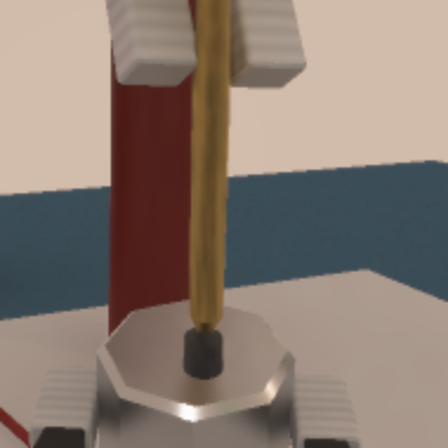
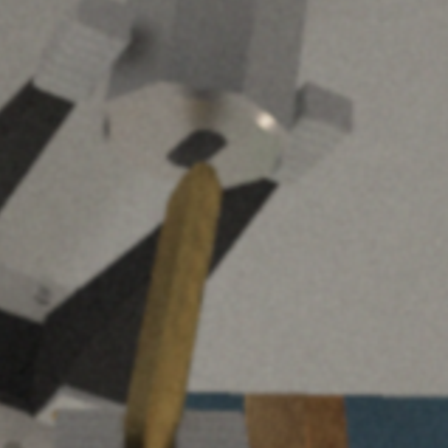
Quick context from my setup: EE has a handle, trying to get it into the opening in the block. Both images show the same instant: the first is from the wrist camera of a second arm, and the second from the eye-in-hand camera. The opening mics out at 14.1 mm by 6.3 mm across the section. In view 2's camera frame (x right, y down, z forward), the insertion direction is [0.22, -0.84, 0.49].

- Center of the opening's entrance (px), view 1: (203, 351)
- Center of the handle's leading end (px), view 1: (205, 318)
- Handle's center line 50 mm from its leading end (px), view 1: (212, 20)
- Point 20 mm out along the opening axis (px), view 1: (205, 243)
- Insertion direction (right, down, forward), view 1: [0.02, 0.91, 0.41]
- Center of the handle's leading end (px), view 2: (198, 172)
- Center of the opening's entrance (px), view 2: (196, 149)
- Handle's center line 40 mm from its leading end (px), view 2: (152, 415)
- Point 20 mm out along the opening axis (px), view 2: (177, 259)
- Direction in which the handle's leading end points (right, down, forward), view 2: [0.23, -0.86, 0.45]
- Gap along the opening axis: 5 mm
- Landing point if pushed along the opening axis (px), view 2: (203, 145)
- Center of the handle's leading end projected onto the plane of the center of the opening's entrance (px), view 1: (204, 344)

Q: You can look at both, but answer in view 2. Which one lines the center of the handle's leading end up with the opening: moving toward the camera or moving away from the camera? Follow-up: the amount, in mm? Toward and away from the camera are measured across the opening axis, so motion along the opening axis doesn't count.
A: Away, 2 mm

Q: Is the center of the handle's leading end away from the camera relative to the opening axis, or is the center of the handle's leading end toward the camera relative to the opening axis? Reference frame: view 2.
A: Toward

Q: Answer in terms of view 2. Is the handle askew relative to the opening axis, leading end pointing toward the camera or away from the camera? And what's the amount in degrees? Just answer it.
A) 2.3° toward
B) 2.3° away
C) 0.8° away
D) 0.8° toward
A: A

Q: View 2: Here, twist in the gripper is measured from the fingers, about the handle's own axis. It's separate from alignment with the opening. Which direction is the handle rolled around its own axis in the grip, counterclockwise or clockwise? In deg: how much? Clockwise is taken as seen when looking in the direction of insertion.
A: Clockwise, 24.8°
